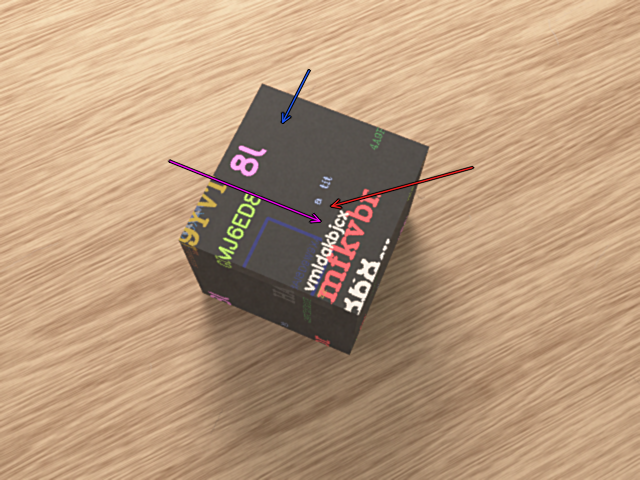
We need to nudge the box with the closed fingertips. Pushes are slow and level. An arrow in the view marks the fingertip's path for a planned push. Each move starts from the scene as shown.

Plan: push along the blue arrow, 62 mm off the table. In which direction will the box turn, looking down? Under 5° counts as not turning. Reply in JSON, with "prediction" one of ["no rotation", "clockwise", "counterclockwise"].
{"prediction": "counterclockwise"}

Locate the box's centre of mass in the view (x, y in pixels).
[307, 225]

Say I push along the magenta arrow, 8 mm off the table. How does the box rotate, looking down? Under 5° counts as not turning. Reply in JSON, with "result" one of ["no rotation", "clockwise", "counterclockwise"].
{"result": "clockwise"}
